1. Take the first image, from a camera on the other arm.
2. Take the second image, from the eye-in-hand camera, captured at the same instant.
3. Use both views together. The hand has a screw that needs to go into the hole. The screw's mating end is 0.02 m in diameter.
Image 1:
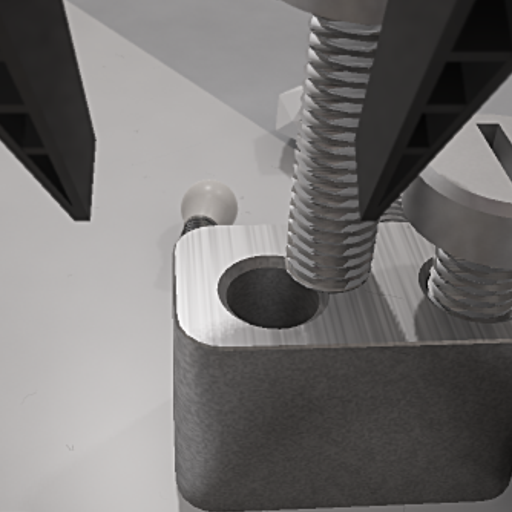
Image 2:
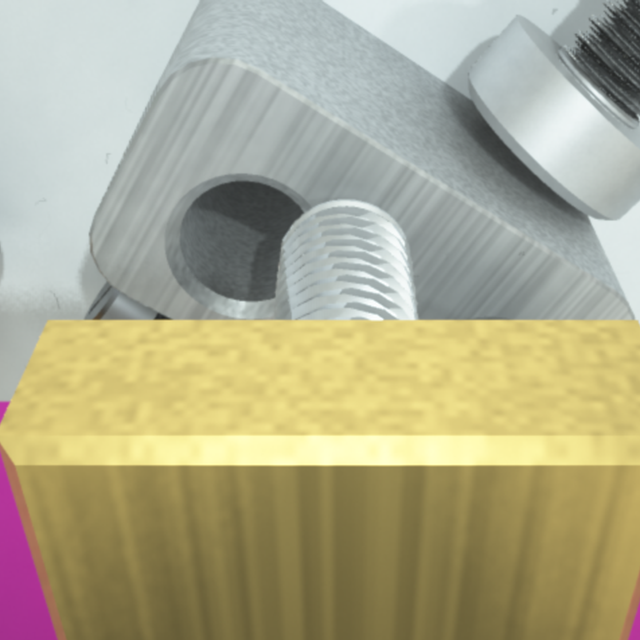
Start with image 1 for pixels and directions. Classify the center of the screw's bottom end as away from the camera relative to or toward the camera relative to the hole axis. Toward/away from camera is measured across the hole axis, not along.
Away

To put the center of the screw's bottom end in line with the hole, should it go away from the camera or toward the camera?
Toward

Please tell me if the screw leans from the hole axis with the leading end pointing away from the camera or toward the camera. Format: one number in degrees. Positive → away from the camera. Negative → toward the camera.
0

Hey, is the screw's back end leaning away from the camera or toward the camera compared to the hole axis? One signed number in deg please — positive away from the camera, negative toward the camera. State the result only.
0

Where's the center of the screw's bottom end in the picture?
(327, 266)

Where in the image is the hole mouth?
(273, 290)

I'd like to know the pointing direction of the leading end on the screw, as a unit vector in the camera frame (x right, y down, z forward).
[-0.04, 0.81, 0.59]

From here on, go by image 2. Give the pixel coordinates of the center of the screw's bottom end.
(345, 256)

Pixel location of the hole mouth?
(246, 250)

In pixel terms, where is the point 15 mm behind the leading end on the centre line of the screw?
(345, 309)

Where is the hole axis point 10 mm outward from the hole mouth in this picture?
(240, 283)

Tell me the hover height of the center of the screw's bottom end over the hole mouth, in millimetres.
0 mm

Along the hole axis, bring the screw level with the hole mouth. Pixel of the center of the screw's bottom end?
(345, 255)

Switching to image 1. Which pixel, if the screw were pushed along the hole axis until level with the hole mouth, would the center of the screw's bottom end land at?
(327, 267)

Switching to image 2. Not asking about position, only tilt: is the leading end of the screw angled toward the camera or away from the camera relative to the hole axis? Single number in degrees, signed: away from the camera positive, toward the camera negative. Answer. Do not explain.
-1
